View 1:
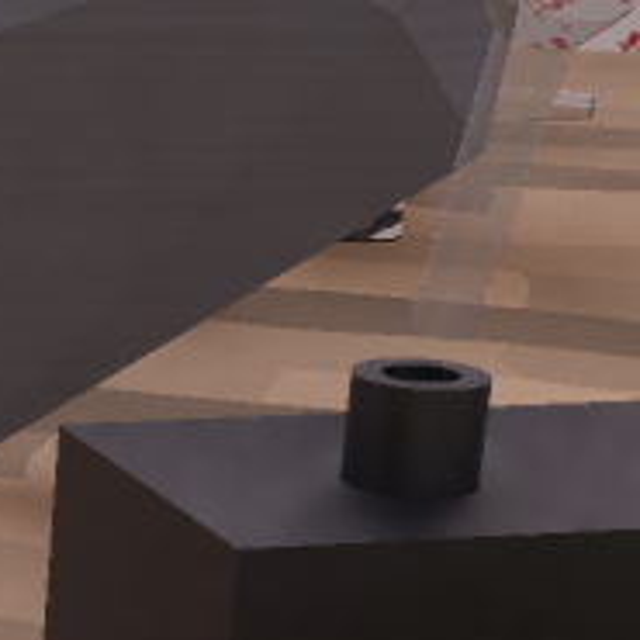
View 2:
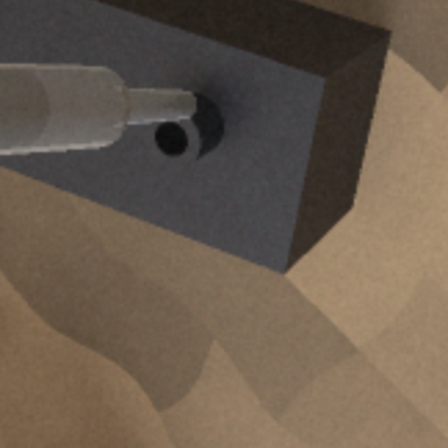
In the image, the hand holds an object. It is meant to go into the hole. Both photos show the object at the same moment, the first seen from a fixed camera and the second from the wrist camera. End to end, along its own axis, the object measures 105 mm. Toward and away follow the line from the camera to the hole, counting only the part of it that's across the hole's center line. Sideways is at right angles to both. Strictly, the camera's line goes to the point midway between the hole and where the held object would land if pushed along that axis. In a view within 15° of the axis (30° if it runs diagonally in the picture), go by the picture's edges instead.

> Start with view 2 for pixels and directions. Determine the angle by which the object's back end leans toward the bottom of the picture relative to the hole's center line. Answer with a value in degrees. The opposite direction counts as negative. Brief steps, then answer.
Tip at (184, 104)
30 mm back along its center line: (57, 107)
If it were straight, that would be at (56, 182)
The difference has a component of 62.6 px toward the top of the picture
At about 8.98 px/mm, that's 62.6 / 8.98 = 7.0 mm
Its back end leans asin(7.0 / 30) = 13° that way, so its tip points toward the bottom of the picture
=> -13
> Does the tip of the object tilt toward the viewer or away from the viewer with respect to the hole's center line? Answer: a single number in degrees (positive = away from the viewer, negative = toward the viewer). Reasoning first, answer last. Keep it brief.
Tip at (184, 104)
30 mm back along its center line: (57, 107)
If it were straight, that would be at (56, 182)
The difference has a component of 33.5 px toward the viewer
At about 7.23 px/mm, that's 33.5 / 7.23 = 4.6 mm
Its back end leans asin(4.6 / 30) = 9° that way, so its tip points away from the viewer
=> 9
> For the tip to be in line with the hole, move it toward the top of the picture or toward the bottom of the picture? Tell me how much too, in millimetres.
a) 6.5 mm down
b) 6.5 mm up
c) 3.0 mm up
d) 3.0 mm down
d
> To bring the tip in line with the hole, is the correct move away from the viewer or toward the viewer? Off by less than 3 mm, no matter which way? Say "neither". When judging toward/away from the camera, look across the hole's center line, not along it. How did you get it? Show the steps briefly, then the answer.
View 2: tip at (184, 104), hole at (171, 139)
View 1: tip at (439, 327), hole at (421, 373)
Let g be the gap along the axis, d the offset away from view 2's camera, and s the offset downward in view 2
s ≈ -3.0 mm
In view 2 it looks -3.8 mm out along the axis: 0.57 g + 0.82 d + 0.01 s = -3.8
In view 1 it looks 2.9 mm out along the axis: 0.98 g + 0.21 d + 0.06 s = 2.9
Solving: g = 4.9 mm, d = -8.0 mm
=> Away
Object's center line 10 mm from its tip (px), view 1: (488, 179)
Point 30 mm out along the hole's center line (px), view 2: (47, 218)
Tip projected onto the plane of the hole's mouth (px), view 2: (201, 94)
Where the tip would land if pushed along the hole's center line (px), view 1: (430, 404)
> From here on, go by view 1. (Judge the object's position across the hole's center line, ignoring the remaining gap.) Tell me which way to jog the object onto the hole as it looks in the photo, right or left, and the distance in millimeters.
Left, 0.8 millimeters
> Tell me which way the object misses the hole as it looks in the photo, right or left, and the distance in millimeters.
Right, 0.8 millimeters
